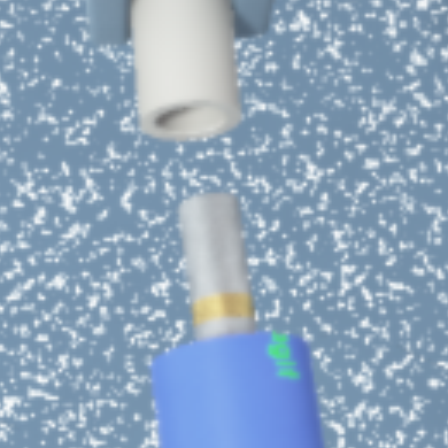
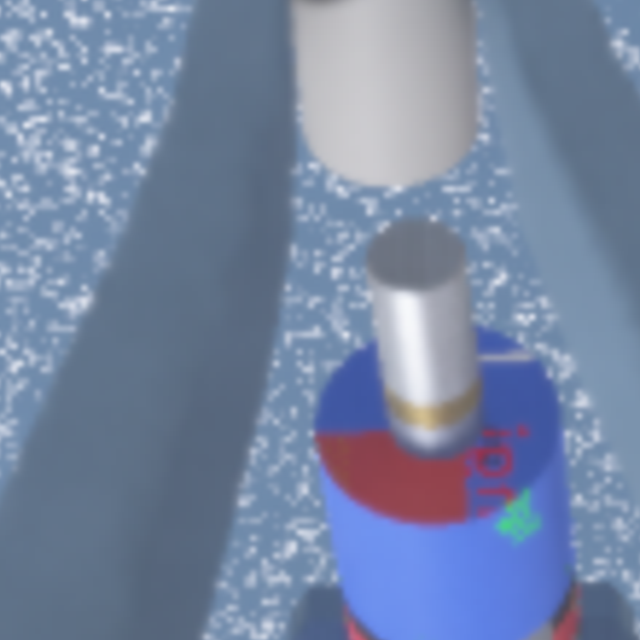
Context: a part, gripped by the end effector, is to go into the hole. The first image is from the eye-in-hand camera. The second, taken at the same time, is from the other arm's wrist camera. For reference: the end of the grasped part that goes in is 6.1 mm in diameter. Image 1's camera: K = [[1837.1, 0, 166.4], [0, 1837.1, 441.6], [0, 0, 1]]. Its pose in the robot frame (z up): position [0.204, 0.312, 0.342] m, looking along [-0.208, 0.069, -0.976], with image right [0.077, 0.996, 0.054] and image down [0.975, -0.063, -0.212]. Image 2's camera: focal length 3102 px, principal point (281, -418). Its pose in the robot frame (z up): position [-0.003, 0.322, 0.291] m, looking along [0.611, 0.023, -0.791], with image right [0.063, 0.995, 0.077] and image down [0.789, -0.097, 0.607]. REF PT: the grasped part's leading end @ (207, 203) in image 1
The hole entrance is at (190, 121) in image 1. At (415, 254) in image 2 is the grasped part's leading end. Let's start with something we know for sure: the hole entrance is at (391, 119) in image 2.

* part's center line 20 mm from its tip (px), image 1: (235, 397)
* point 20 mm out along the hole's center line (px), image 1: (207, 309)
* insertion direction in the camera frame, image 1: [-0.08, -0.97, 0.21]
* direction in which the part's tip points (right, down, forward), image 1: [-0.13, -0.97, 0.21]
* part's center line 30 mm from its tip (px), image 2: (455, 553)
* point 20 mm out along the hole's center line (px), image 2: (405, 340)
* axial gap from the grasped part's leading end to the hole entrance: 10 mm
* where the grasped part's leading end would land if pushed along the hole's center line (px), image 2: (408, 144)
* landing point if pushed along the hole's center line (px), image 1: (199, 112)
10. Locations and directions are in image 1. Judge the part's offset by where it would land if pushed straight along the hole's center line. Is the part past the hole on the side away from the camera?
No
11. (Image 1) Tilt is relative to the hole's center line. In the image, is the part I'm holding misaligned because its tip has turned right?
No
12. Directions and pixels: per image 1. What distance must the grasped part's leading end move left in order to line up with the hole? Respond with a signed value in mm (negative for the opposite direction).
1
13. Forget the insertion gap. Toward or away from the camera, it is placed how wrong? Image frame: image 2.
Too much toward the camera
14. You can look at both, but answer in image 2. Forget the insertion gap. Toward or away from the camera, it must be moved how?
Away from the camera
